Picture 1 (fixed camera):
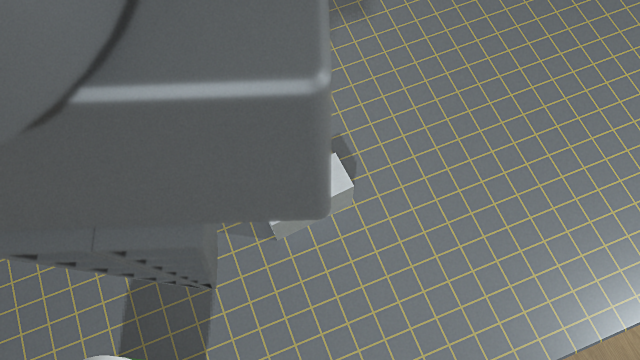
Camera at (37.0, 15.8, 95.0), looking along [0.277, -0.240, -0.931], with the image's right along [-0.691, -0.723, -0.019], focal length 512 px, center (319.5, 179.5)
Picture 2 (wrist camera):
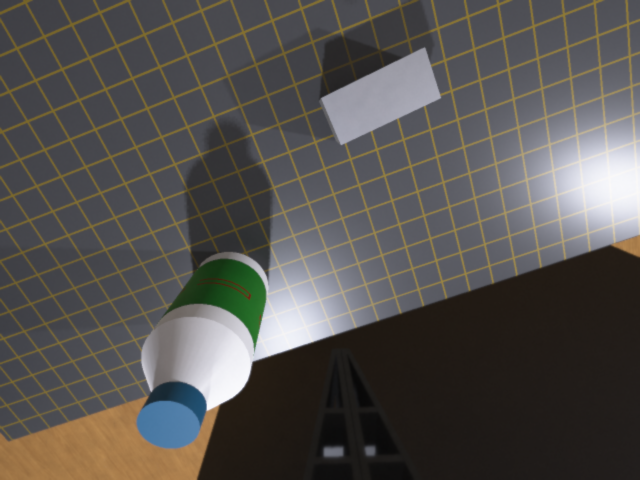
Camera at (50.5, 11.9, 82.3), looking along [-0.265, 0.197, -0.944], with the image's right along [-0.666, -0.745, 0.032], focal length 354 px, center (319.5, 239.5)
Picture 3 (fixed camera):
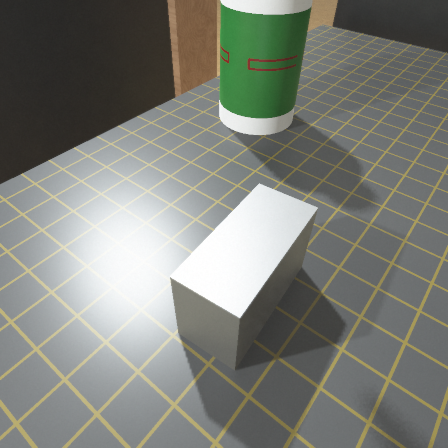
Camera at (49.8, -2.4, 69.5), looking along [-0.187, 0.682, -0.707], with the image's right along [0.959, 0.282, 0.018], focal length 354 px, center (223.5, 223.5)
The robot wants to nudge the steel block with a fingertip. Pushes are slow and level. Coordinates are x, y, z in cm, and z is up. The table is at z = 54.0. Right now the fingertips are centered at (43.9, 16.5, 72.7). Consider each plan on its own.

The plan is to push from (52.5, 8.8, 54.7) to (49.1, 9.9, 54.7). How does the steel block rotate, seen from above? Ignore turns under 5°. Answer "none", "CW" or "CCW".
CCW

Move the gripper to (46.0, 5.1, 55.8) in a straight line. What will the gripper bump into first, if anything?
The steel block

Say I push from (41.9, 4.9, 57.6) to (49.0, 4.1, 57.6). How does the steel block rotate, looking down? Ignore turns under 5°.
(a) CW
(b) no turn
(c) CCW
c

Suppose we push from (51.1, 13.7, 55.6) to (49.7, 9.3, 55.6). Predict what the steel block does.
It slides, and turns clockwise by about 15° (seen from above).

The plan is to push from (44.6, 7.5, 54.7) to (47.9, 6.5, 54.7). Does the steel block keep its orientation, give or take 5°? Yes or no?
No
